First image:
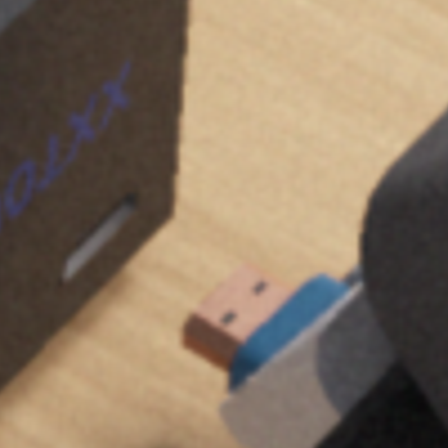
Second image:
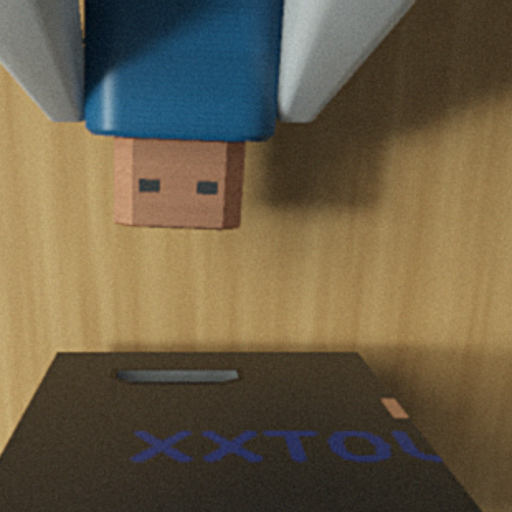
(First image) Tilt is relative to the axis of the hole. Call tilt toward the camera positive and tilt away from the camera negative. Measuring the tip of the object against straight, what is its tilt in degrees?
-2°
